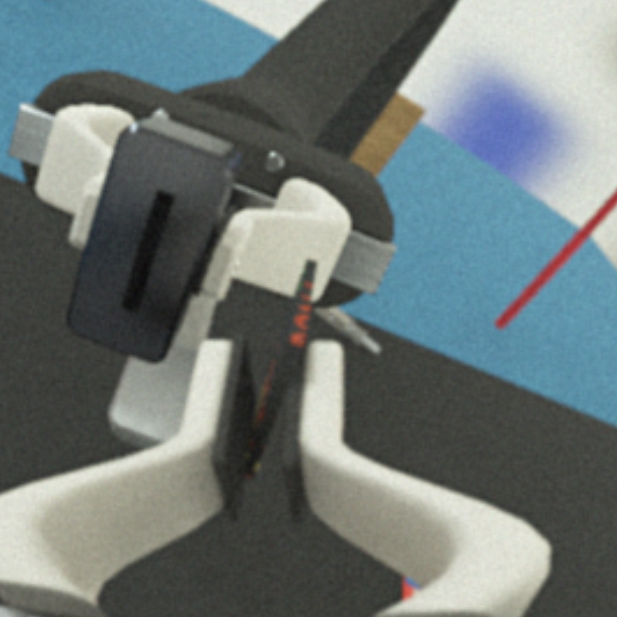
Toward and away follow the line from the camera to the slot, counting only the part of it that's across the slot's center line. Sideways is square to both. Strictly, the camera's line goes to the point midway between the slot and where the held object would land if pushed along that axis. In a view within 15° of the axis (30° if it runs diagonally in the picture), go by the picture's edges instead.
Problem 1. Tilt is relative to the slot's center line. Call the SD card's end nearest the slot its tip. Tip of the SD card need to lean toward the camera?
No
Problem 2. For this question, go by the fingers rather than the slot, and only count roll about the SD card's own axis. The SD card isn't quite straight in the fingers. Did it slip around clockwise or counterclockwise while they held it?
It slipped around clockwise, 20 degrees.
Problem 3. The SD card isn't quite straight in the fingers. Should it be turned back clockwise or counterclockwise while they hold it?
It should be turned back counterclockwise, 20 degrees.
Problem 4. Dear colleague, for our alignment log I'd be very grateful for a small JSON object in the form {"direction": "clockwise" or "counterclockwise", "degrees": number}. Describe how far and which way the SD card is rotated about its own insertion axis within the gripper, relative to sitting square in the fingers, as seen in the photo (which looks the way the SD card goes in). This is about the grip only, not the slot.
{"direction": "clockwise", "degrees": 20}
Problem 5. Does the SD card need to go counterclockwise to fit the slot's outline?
No
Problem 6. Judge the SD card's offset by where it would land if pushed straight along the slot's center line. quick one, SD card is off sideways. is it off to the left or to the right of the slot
to the right
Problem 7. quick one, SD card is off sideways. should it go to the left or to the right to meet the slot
to the left
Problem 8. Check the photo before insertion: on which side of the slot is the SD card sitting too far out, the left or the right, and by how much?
The right, 30 mm
